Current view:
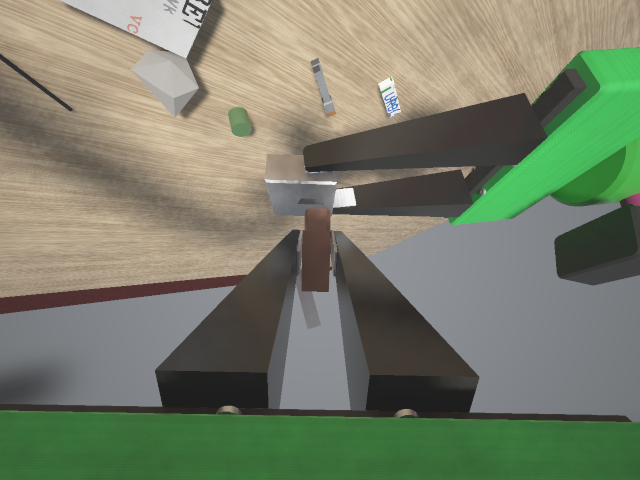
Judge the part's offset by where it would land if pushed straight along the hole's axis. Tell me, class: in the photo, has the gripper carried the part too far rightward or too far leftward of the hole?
It has carried it too far rightward.

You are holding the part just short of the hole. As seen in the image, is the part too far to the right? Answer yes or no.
Yes

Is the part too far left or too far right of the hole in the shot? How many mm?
Right, 4.4 mm

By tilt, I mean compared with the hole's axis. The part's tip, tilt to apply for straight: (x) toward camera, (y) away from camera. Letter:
y

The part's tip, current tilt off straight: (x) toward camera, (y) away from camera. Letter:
x
